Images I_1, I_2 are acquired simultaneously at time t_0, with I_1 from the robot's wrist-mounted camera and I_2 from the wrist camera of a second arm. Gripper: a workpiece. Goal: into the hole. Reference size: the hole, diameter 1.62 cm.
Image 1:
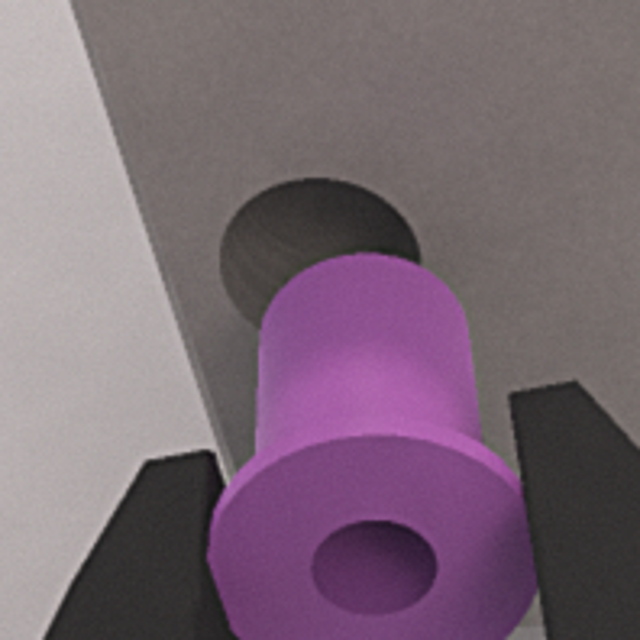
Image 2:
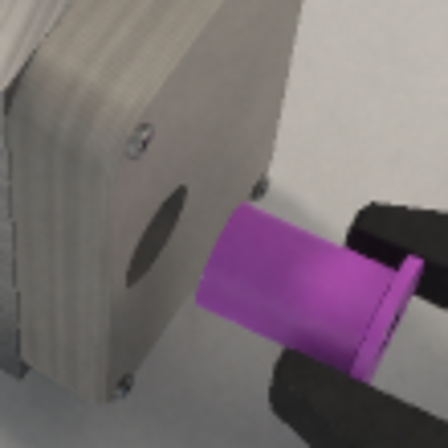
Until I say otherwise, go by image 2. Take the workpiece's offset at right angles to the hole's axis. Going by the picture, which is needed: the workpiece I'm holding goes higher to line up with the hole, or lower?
lower

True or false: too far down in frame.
False

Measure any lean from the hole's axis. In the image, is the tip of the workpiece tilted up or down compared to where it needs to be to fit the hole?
down

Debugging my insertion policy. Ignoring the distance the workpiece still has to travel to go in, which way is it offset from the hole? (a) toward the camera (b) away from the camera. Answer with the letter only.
b
